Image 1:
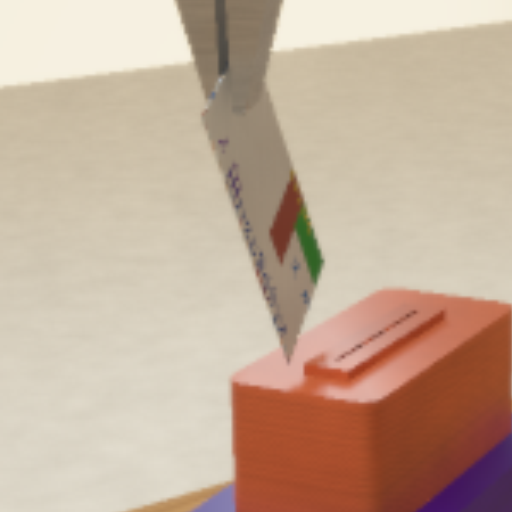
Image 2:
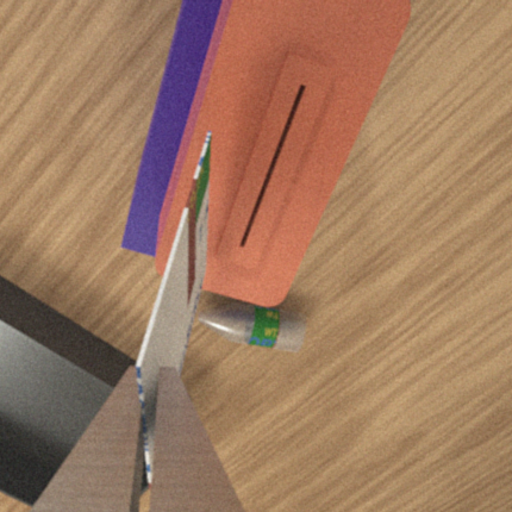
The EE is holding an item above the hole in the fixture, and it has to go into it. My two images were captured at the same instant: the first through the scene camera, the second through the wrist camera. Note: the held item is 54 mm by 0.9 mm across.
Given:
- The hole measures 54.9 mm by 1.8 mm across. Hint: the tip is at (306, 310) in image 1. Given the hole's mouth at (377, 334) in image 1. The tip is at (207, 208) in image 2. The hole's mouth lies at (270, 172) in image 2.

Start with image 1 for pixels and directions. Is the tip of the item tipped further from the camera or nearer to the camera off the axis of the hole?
Further
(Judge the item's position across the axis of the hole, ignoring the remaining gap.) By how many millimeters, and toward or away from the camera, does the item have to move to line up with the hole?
4.5 mm away from the camera.
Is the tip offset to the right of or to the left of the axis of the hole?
Left
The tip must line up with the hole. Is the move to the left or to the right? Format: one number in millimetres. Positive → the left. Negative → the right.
-22.1
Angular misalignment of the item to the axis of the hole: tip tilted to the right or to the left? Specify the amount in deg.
Right, 14°
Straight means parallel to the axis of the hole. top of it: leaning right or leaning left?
left
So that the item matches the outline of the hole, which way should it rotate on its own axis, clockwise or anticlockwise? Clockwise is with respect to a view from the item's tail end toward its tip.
Clockwise
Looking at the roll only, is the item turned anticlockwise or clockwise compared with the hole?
Anticlockwise
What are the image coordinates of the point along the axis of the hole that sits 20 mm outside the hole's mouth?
(377, 273)
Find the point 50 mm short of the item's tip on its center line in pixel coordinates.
(260, 175)
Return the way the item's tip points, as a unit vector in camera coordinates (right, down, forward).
[0.23, 0.83, 0.52]
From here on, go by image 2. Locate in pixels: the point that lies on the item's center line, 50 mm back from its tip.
(176, 323)
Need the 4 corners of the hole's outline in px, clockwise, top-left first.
(299, 86), (305, 88), (244, 246), (239, 244)
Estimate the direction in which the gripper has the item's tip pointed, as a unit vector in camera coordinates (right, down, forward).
[0.17, -0.77, 0.61]
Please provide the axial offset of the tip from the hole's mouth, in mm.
9.8 mm
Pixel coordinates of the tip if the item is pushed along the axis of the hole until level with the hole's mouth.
(206, 198)
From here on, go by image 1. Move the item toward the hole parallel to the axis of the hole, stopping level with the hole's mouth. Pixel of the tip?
(307, 340)
